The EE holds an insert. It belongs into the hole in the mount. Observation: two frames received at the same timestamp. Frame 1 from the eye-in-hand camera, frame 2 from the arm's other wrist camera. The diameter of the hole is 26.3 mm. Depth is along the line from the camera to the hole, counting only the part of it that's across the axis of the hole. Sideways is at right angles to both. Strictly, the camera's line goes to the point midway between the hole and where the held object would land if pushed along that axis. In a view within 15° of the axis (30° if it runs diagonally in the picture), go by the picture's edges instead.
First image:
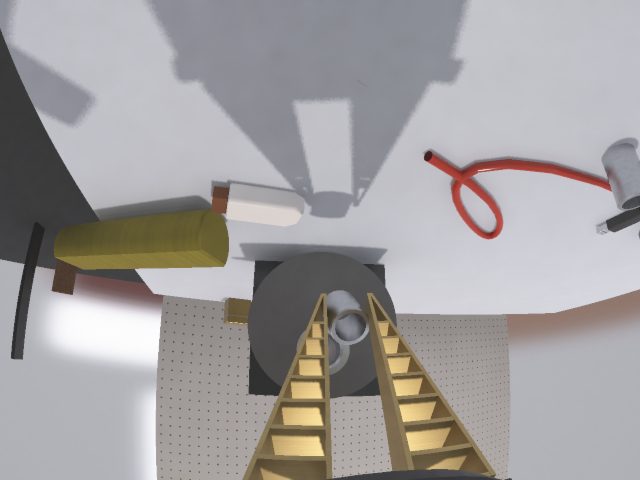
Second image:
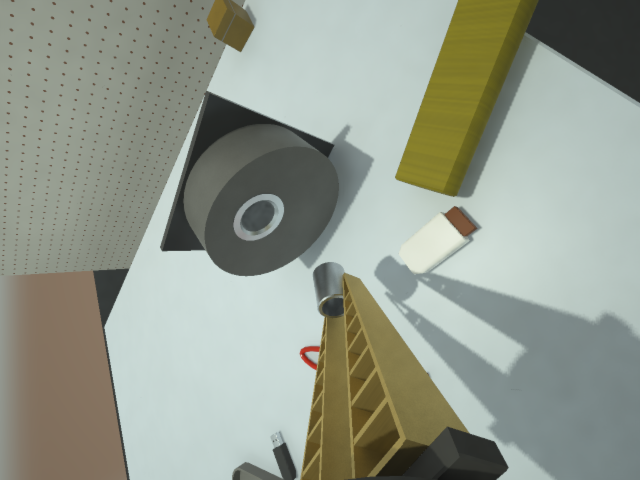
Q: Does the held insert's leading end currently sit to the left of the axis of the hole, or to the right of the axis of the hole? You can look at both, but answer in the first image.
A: right
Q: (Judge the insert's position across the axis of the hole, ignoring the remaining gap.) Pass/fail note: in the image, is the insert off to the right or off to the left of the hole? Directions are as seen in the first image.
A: Off to the right
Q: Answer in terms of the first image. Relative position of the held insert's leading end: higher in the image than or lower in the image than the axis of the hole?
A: higher
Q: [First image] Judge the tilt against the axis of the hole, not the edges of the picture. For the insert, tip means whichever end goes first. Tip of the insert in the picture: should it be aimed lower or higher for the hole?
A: lower
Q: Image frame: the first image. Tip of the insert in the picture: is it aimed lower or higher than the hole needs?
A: higher
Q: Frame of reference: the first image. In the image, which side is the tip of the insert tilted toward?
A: Left
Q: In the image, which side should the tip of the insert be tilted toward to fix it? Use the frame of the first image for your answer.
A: Right
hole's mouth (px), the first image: (323,349)
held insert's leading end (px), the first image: (338,307)
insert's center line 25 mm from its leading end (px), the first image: (349,324)
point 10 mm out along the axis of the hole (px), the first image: (324,349)
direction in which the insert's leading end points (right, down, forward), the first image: [-0.17, -0.18, 0.97]
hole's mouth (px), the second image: (260,218)
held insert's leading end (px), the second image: (328,274)
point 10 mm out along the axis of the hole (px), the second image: (267,226)
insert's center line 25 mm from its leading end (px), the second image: (334,303)
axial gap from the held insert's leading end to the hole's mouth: 58.4 mm
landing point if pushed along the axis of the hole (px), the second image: (282,224)
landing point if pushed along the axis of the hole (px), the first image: (329,319)
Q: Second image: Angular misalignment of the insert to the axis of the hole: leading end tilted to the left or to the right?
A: right
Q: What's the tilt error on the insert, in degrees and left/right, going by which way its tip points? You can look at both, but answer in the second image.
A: 21.8° right
